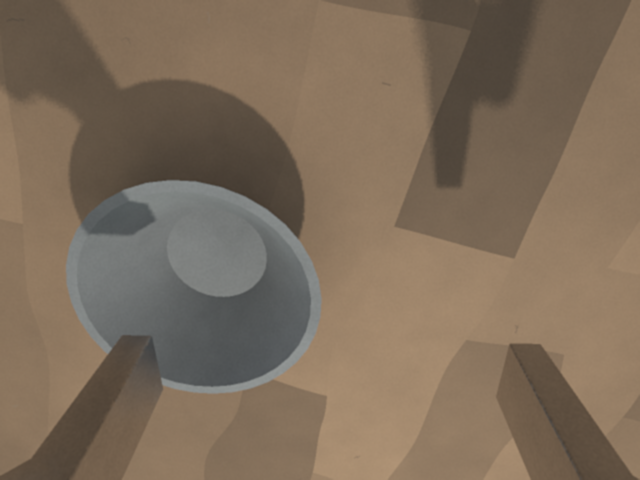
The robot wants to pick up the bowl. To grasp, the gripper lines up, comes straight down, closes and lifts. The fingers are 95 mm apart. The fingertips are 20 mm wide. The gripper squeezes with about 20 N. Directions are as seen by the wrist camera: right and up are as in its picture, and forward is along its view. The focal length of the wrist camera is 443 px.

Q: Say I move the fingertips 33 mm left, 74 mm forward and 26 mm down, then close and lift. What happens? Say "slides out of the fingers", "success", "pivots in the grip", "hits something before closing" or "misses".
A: misses

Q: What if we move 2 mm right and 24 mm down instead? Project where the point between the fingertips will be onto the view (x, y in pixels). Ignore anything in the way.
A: (334, 454)

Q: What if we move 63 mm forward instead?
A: (325, 324)
